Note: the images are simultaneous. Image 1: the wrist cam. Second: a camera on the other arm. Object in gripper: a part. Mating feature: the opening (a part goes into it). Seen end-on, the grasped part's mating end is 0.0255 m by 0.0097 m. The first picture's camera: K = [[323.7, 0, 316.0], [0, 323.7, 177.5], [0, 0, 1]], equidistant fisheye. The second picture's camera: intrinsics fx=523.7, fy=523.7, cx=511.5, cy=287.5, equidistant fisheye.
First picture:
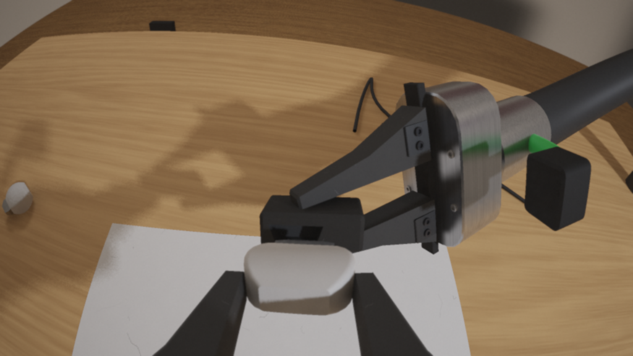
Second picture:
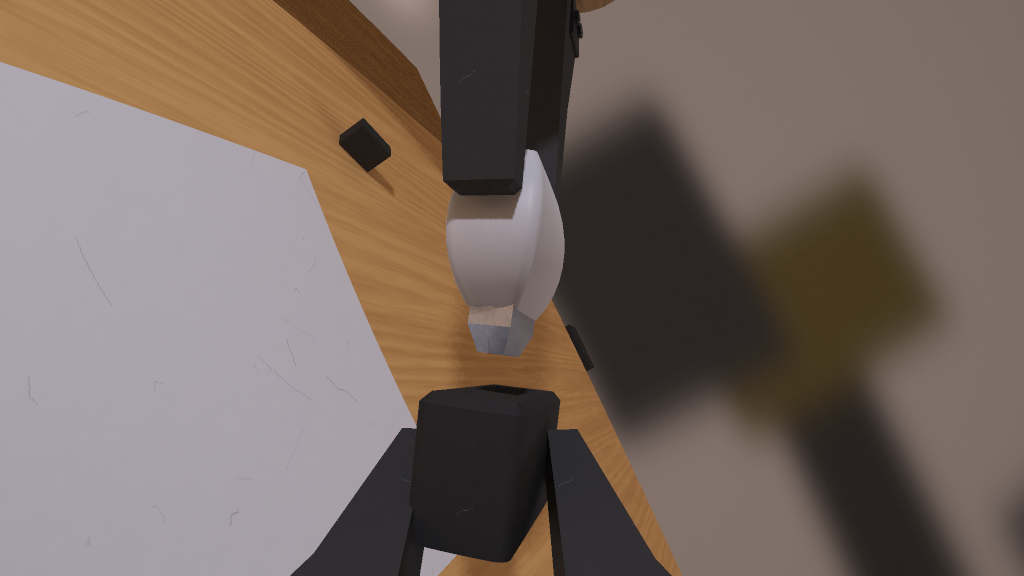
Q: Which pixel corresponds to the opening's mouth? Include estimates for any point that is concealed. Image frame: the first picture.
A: (295, 235)

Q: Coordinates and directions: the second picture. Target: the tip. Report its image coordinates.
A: (498, 354)

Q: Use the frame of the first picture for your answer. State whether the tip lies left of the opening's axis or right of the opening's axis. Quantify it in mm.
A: right, 5.8 mm

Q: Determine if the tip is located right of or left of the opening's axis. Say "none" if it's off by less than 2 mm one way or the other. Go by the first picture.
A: right

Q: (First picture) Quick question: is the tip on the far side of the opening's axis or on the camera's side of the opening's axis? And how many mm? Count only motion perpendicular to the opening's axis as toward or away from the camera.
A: far side, 0.6 mm

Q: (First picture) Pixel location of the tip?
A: (305, 246)

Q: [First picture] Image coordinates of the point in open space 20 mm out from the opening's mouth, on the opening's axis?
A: (290, 255)

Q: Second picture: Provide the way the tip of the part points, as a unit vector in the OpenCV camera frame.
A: [-0.13, 0.98, -0.14]

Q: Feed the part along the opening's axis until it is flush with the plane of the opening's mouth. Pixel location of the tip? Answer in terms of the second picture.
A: (494, 389)

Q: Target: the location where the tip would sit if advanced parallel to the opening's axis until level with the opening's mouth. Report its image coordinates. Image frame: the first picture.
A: (307, 239)

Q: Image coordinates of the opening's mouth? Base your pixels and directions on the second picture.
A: (507, 389)

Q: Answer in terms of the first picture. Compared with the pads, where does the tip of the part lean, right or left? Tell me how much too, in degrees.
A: right, 5 degrees

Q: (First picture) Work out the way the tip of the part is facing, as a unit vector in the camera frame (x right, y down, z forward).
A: [0.06, -0.24, 0.97]

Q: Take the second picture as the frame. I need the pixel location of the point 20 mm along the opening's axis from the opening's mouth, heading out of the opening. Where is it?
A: (517, 303)

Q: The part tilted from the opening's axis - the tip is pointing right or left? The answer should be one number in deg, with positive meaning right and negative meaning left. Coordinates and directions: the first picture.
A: 1

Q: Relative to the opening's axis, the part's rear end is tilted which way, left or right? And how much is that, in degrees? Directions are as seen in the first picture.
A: left, 1 degree

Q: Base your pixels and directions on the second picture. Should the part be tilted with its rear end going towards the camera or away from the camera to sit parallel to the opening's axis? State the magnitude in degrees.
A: 0 degrees
